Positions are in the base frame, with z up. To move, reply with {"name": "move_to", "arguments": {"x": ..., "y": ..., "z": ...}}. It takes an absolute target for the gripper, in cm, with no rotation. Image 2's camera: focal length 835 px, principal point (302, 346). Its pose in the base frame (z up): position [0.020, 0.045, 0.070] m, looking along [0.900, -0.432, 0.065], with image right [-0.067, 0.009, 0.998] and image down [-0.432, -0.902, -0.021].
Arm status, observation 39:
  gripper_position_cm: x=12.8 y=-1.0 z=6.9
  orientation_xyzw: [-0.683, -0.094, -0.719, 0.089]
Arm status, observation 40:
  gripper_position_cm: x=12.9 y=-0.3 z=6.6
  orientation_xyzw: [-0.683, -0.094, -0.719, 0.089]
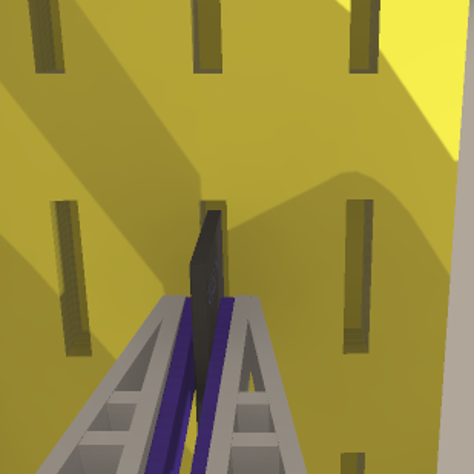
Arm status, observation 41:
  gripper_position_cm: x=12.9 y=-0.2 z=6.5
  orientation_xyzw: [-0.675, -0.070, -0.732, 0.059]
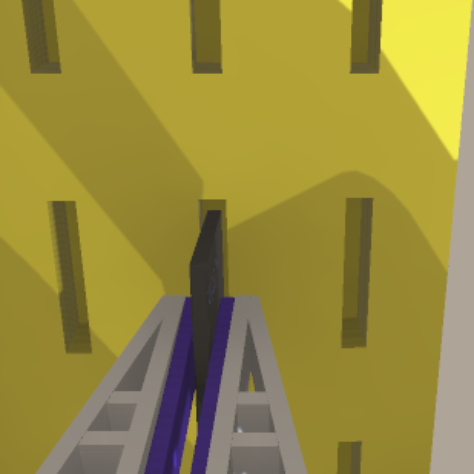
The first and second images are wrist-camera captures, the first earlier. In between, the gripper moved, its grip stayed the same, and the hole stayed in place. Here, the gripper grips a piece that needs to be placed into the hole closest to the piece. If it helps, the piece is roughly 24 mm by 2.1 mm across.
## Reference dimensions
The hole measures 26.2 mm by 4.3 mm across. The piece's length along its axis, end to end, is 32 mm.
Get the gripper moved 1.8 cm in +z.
{"name": "move_to", "arguments": {"x": 12.9, "y": -0.2, "z": 8.3}}
